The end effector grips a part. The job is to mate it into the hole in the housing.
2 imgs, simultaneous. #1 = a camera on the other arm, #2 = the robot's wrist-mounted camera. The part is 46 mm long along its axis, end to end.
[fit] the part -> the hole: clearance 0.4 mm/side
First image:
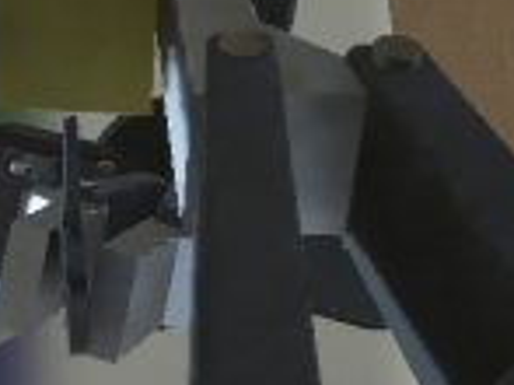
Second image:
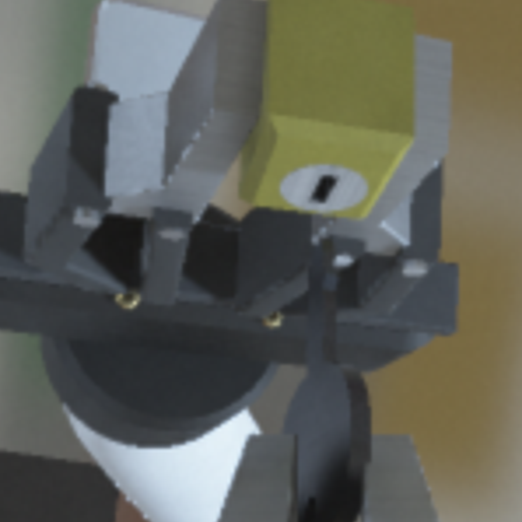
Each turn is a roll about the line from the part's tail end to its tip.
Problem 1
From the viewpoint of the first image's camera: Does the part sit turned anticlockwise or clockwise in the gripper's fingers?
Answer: Anticlockwise
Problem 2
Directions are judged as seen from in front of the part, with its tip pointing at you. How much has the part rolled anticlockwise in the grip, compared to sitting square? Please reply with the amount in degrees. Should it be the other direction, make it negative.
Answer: +24
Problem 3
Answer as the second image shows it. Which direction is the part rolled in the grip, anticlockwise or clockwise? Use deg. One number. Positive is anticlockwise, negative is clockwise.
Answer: -24
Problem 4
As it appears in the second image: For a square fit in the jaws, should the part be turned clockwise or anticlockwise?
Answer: Anticlockwise
